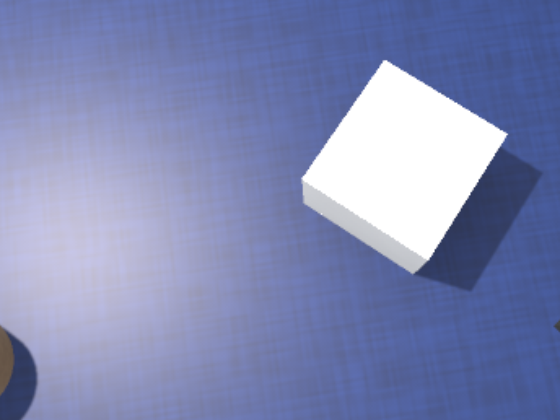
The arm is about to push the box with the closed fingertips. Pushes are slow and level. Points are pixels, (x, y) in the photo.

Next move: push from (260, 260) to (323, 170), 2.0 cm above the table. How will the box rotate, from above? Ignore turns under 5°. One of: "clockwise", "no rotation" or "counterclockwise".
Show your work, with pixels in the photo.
In the photo, it goes mostly up.
The center of mass is at (399, 170).
The push's line passes left of the center of mass.
Pushing up, left of the center of mass, turns it clockwise.
Answer: clockwise
